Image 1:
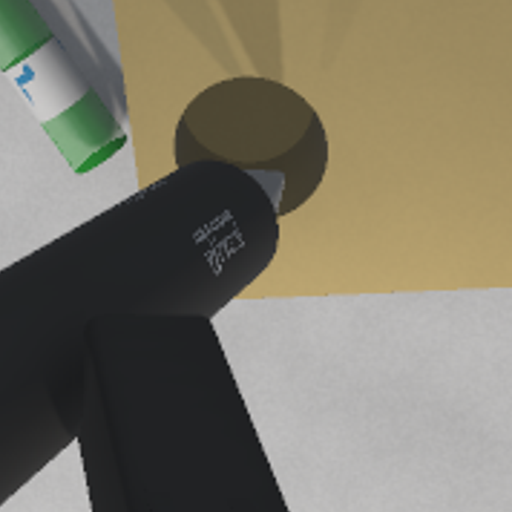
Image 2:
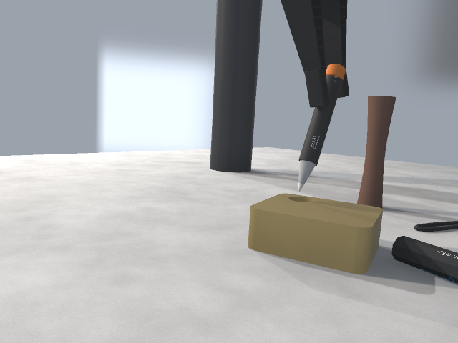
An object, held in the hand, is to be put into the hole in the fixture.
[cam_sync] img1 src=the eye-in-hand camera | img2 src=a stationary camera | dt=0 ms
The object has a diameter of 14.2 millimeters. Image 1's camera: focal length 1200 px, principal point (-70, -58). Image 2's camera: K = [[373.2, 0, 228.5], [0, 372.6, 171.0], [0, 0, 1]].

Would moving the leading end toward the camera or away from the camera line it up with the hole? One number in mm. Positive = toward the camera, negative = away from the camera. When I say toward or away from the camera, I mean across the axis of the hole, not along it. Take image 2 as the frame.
-3

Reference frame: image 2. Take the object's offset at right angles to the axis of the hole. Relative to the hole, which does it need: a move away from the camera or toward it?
away

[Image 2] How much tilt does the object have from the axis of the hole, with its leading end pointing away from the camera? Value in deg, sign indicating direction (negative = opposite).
-17

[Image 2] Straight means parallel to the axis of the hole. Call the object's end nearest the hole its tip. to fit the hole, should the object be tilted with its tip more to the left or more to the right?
right

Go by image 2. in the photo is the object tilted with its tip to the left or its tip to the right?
left
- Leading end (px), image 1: (279, 177)
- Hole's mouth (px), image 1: (249, 149)
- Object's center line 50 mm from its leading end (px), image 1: (108, 300)
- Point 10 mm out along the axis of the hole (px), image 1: (251, 174)
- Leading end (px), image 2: (299, 190)
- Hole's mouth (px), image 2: (301, 199)
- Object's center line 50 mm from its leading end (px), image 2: (318, 128)
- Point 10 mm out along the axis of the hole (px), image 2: (303, 186)
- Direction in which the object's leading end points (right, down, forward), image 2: [-0.31, 0.94, -0.12]
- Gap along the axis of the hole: 7 mm
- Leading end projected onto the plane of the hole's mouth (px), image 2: (298, 199)
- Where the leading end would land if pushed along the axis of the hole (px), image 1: (277, 160)
